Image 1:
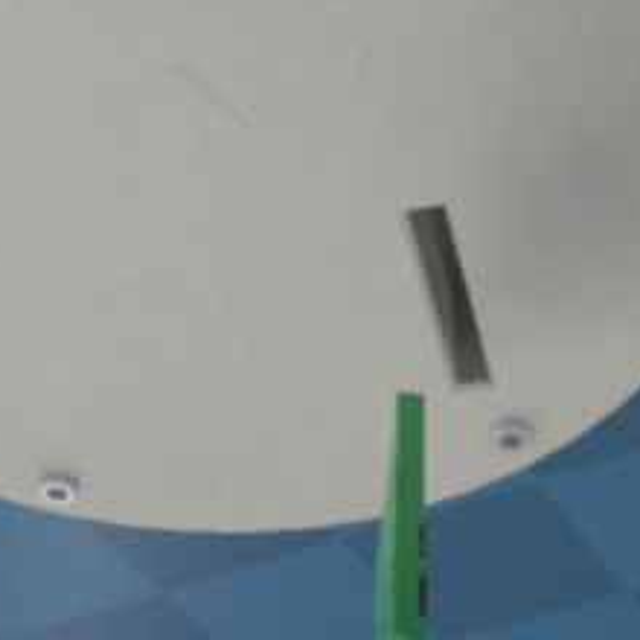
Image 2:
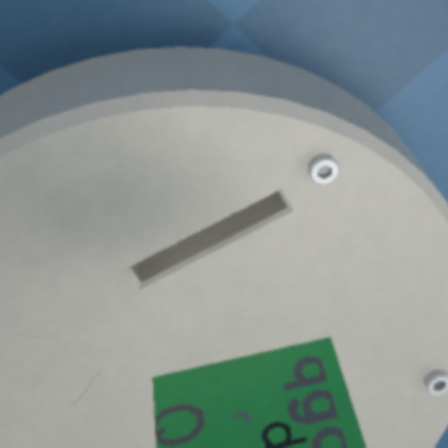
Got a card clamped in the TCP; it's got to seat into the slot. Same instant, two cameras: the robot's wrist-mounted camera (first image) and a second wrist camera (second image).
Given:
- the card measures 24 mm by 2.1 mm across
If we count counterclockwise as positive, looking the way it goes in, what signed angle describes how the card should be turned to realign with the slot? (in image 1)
16°
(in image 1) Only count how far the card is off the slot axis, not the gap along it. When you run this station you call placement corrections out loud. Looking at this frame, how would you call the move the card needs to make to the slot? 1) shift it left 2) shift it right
2
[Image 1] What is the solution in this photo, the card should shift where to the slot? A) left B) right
B
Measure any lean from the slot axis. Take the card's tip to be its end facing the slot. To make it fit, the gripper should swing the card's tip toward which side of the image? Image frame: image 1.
Left
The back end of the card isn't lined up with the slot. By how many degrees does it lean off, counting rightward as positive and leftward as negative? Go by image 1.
-2°
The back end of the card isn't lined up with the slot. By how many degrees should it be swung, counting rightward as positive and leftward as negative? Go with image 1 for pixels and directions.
+2°
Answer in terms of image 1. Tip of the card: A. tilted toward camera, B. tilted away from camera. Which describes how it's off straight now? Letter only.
B
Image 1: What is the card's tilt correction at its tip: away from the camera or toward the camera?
The tip needs 2° toward the camera.
